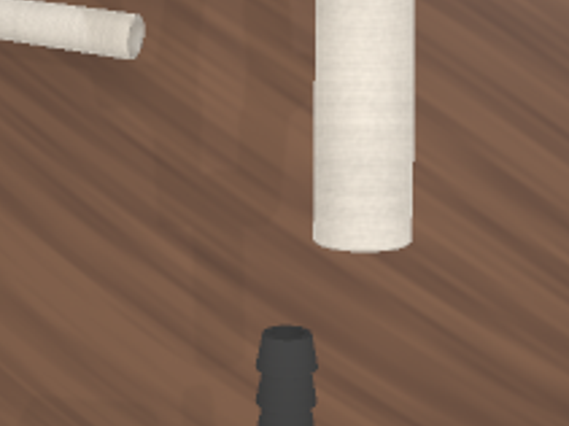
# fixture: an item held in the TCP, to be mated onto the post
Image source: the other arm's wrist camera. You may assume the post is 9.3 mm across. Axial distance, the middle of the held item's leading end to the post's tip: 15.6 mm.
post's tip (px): [287, 332]
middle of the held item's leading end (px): [362, 241]
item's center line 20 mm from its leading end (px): [364, 85]
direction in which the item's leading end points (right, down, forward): [-0.01, 1.00, 0.01]
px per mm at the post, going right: 6.8
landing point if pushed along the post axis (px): [358, 354]
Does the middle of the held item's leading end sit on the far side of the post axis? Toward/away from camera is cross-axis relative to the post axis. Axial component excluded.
no
